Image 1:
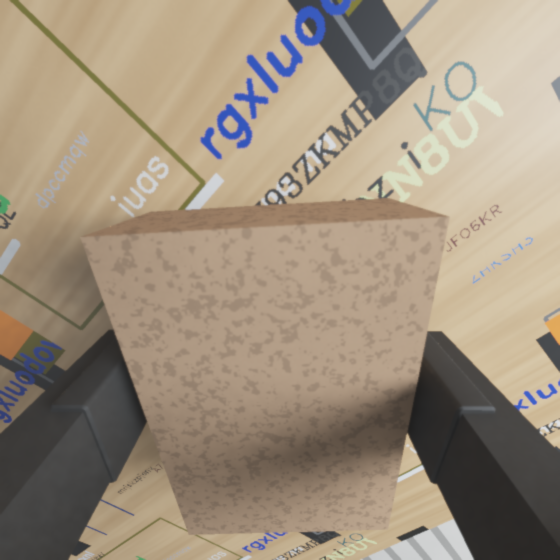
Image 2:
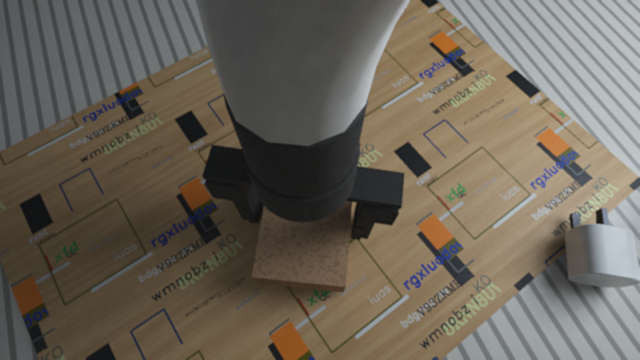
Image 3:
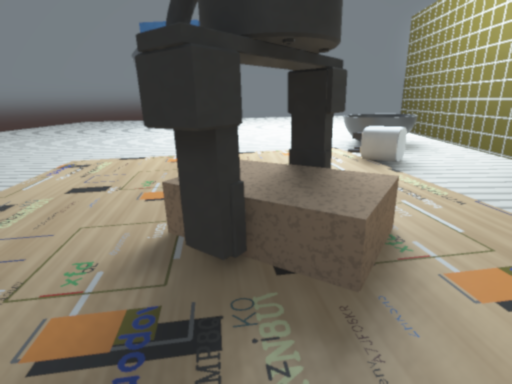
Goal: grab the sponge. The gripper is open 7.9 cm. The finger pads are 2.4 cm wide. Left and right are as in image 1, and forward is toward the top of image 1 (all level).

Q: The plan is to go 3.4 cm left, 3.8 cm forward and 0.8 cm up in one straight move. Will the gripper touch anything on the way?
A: Yes.
